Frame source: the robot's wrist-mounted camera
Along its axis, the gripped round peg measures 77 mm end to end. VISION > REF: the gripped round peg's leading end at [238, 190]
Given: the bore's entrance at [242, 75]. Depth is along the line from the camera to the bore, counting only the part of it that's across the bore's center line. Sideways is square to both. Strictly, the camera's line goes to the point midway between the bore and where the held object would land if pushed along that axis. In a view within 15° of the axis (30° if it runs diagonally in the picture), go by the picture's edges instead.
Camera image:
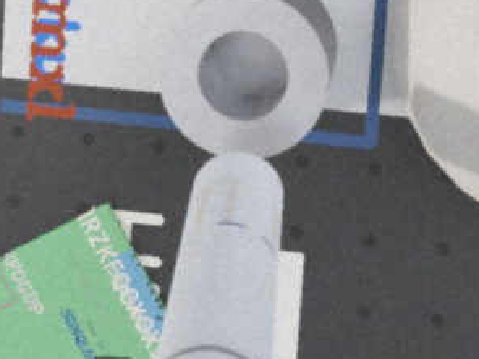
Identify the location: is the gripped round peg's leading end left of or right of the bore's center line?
Right

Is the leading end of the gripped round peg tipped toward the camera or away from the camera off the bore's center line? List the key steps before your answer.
If it were straight, the gripped round peg would be seen about 20° from end-on
It's seen about 26° from end-on
Its back end leans 26 - 20 = 6° away from the camera, so its leading end points toward the camera
=> Toward

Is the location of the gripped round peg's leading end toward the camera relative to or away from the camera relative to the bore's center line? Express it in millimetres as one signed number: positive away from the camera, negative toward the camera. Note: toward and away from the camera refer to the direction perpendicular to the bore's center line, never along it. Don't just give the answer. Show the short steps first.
Leading end at [238, 190], bore at [242, 75]
Gap along the axis ≈ 11.7 mm
Pushed straight in, it lands at [248, 168]
Its miss has a component of 79.4 px away from the camera
Scale that way ≈ 5.75 px/mm
Offset = 79.4 / 5.75 = 13.8 mm
=> 13.8

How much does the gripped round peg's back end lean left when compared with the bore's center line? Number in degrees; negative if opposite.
-7

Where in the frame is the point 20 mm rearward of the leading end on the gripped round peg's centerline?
[229, 253]

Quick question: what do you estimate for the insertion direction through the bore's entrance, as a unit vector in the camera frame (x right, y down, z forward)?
[0.11, -0.06, 0.99]

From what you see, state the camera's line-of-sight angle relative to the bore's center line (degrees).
15

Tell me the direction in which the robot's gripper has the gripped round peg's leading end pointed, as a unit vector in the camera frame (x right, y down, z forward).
[0.03, -0.20, 0.98]

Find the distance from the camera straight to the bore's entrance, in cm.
21.5 cm
